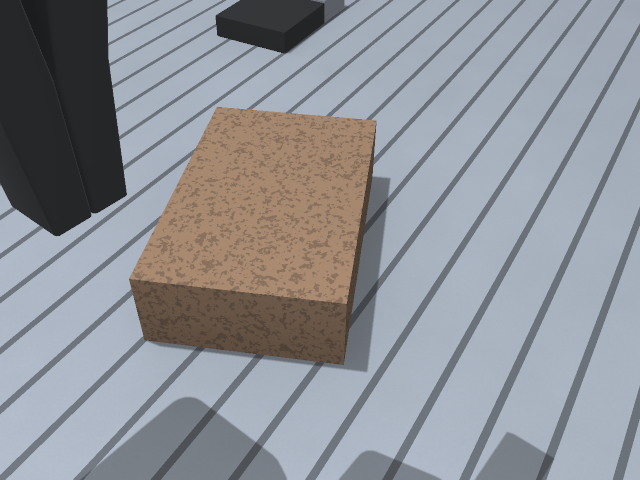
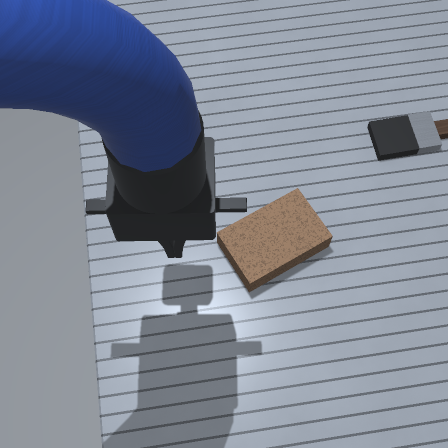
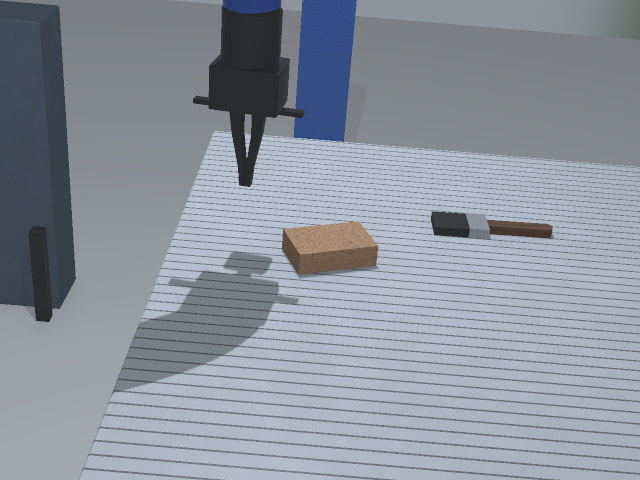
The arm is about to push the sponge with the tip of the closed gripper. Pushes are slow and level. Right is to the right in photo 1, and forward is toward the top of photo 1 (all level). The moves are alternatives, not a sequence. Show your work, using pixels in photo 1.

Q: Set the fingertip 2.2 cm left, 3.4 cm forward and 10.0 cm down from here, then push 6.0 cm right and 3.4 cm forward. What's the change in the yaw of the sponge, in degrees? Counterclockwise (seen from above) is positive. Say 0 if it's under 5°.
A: Center of mass: [272, 219]
Path: [110, 400] to [319, 314]
Looking along the push, its line passes 4.1 cm right of the center of mass.
Pushing on the right turns it counterclockwise.
Answer: 24

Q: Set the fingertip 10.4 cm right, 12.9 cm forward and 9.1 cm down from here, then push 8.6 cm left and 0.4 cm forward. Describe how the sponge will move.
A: Center of mass: [272, 219]
Path: [491, 179] to [268, 170]
Looking along the push, its line passes 2.9 cm right of the center of mass.
Pushing on the right turns it counterclockwise.
Answer: It slides, and turns counterclockwise by about 35° (seen from above).

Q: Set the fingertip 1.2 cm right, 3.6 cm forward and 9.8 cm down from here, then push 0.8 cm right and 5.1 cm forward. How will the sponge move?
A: Center of mass: [272, 219]
Path: [227, 390] to [264, 266]
Looking along the push, its line passes 0.1 cm right of the center of mass.
That leaves almost no lever to turn it.
Answer: It slides along with almost no turn.

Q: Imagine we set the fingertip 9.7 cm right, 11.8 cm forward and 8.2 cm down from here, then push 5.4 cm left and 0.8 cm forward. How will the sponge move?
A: Center of mass: [272, 219]
Path: [481, 177] to [330, 163]
Looking along the push, its line passes 2.4 cm right of the center of mass.
Pushing on the right turns it counterclockwise.
Answer: It slides, and turns counterclockwise by about 15° (seen from above).

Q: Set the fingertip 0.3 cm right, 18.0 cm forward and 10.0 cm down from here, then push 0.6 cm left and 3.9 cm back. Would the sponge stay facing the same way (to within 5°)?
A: Center of mass: [272, 219]
Path: [241, 125] to [218, 177]
Looking along the push, its line passes 2.9 cm right of the center of mass.
Pushing on the right turns it counterclockwise.
Answer: No.

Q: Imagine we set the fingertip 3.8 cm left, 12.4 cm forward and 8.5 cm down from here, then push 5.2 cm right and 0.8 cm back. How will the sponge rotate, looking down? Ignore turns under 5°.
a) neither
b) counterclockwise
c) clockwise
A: Center of mass: [272, 219]
Path: [115, 171] to [253, 185]
Looking along the push, its line passes 1.0 cm left of the center of mass.
Pushing on the left turns it clockwise.
Answer: c

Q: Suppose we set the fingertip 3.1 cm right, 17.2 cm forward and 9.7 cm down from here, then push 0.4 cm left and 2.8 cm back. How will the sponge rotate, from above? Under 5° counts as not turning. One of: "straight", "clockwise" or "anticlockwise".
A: Center of mass: [272, 219]
Path: [303, 131] to [291, 168]
The line of the push goes through the center of mass.
That leaves almost no lever to turn it.
Answer: straight
